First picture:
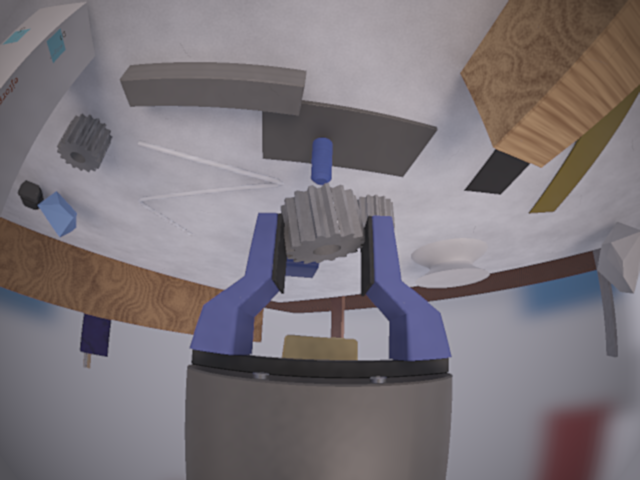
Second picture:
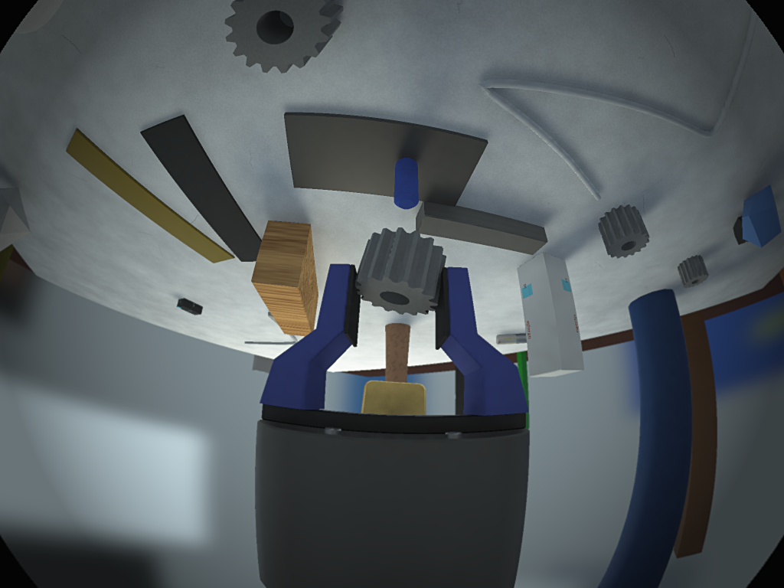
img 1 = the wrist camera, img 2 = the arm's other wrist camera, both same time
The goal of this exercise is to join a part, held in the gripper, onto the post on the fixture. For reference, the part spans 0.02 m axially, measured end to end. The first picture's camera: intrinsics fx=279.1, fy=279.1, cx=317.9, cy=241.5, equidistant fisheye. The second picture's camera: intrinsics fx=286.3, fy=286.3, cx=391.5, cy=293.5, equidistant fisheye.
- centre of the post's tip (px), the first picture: (321, 181)
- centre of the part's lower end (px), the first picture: (318, 204)
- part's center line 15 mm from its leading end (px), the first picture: (324, 238)
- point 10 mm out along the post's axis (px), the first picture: (320, 200)
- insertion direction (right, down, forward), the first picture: [0.04, -0.93, 0.36]
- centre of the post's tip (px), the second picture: (406, 204)
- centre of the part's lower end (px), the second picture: (406, 252)
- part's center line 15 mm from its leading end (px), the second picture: (397, 286)
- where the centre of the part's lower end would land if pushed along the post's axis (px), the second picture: (406, 218)
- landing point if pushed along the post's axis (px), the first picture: (319, 170)

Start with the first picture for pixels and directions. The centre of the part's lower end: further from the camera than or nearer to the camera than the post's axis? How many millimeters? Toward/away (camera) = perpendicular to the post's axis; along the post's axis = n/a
9 mm nearer

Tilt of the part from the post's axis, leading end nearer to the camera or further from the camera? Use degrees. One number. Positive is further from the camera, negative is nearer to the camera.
0

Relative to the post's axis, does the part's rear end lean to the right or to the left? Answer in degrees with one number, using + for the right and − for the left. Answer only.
+11

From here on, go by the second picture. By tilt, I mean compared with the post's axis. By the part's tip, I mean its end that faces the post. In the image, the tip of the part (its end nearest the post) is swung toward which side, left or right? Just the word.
right

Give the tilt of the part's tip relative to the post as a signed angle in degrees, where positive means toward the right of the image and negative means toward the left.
+11°

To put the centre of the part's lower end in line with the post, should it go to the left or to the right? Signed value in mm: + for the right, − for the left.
0
